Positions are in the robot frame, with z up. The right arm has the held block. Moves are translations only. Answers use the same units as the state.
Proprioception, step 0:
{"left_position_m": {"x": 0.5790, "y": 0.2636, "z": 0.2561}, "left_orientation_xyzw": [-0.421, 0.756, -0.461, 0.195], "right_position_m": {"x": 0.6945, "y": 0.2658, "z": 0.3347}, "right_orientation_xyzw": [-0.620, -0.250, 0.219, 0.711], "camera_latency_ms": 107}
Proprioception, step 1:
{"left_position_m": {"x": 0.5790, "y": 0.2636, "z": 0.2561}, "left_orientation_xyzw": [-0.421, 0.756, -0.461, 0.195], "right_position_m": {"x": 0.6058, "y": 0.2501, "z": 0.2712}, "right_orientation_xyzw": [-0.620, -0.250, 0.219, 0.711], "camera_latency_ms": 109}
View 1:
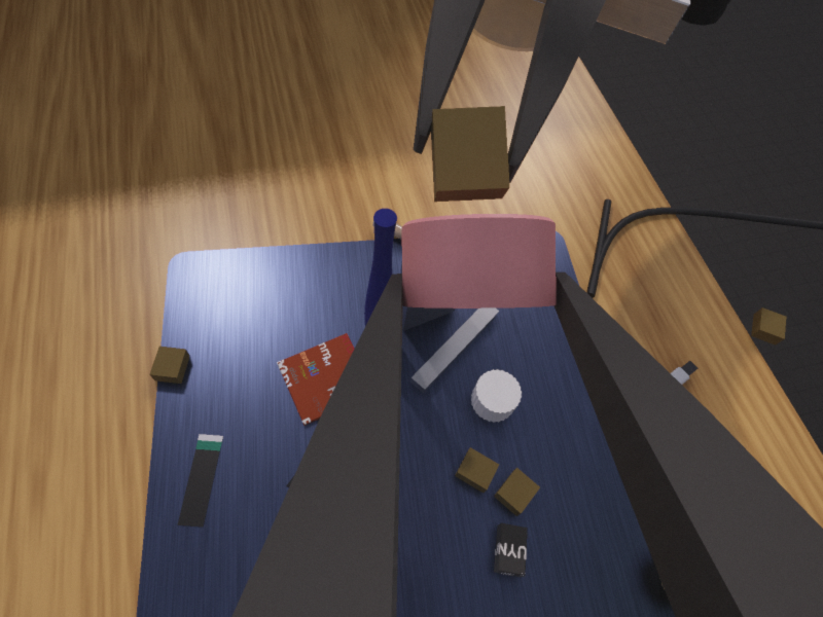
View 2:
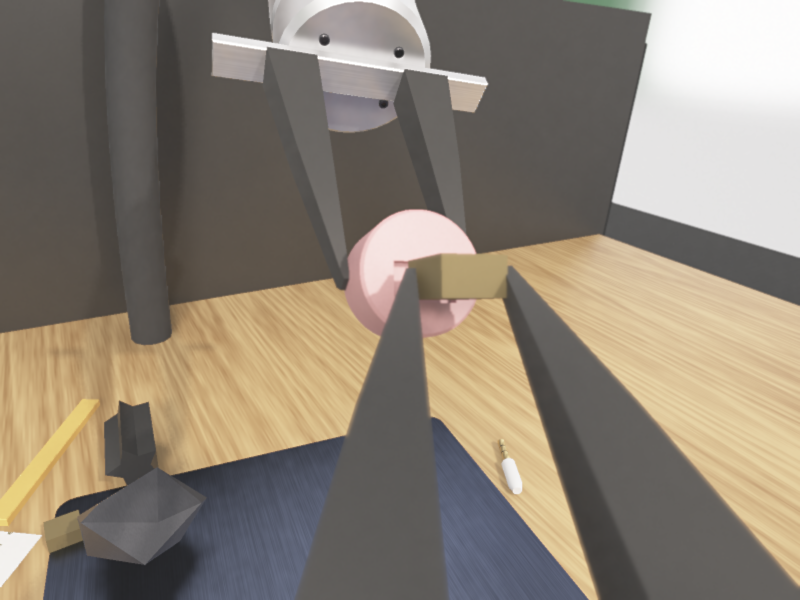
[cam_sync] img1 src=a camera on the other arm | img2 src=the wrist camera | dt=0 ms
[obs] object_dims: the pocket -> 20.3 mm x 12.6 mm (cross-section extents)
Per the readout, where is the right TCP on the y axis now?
0.2501
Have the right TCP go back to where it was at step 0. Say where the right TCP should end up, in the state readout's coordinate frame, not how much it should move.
{"x": 0.6945, "y": 0.2658, "z": 0.3347}
